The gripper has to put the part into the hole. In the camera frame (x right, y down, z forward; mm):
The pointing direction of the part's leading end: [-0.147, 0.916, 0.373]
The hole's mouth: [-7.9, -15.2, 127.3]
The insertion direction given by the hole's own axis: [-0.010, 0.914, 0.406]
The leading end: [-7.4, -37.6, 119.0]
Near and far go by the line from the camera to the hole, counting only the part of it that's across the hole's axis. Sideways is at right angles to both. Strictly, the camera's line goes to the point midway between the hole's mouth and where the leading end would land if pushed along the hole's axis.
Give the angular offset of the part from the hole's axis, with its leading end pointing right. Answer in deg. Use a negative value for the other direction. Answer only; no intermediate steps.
-8
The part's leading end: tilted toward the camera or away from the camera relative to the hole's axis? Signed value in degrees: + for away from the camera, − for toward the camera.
-1
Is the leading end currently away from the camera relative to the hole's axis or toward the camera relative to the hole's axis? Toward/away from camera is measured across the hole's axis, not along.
Away
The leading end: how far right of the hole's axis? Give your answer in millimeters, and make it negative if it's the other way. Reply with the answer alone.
+0.3
